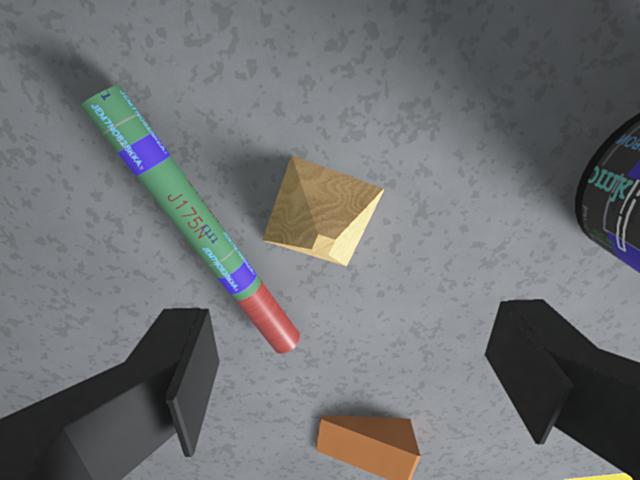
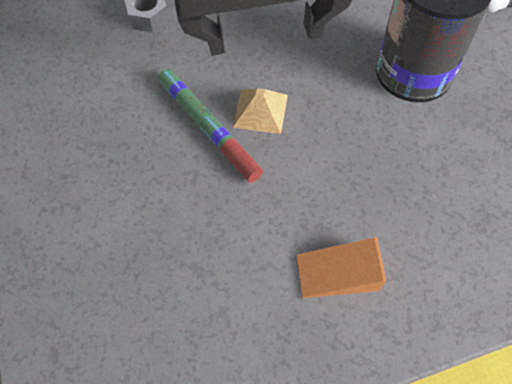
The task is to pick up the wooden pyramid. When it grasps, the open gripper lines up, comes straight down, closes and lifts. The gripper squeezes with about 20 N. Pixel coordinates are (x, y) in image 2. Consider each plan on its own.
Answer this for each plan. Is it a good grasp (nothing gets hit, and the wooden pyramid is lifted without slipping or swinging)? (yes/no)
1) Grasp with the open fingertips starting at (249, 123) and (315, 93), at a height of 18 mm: no
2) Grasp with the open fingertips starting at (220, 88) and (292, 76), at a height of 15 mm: no
